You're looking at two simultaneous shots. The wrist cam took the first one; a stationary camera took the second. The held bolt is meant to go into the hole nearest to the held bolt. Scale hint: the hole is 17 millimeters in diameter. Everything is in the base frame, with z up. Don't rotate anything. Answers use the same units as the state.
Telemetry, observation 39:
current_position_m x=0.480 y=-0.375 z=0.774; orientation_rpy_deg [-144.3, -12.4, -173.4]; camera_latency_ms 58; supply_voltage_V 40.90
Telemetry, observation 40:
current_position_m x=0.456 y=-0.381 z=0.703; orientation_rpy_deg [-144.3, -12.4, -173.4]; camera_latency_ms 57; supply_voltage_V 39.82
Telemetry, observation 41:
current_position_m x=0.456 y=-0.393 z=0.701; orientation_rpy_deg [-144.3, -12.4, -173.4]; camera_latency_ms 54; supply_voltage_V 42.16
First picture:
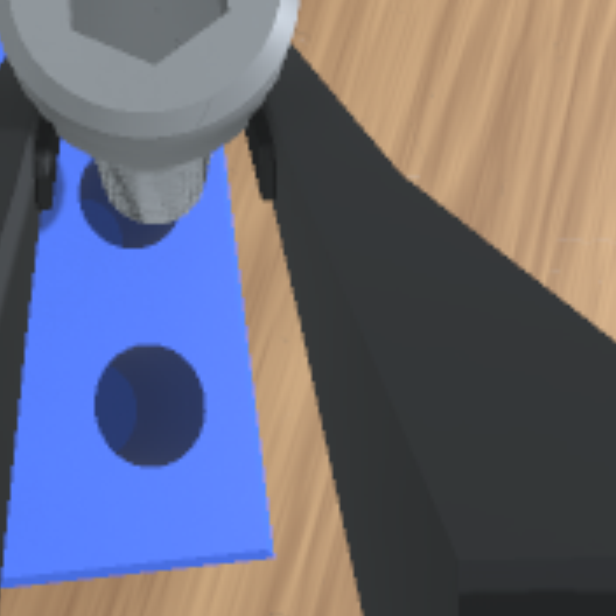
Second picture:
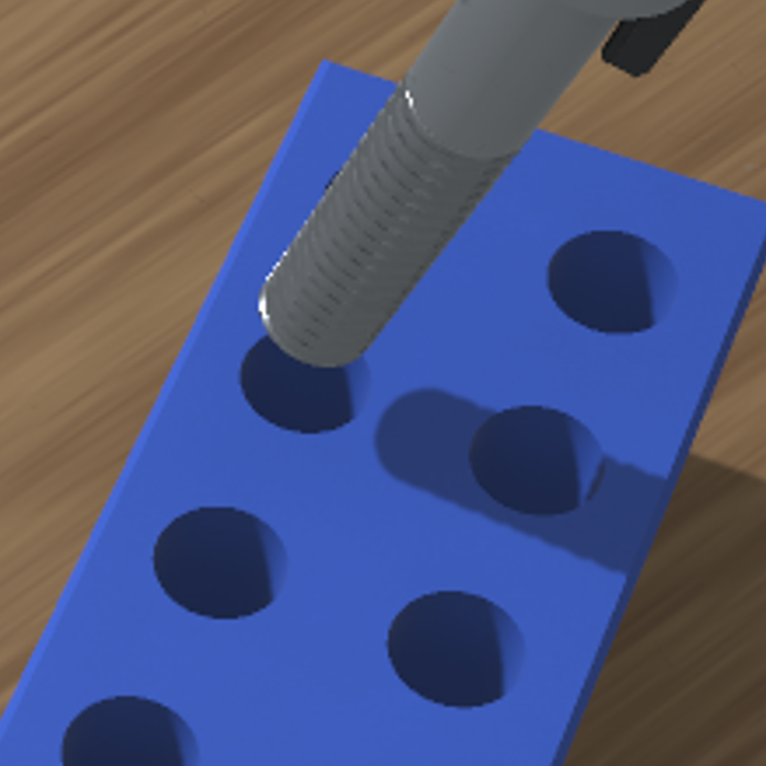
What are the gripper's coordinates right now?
x=0.456 y=-0.393 z=0.701
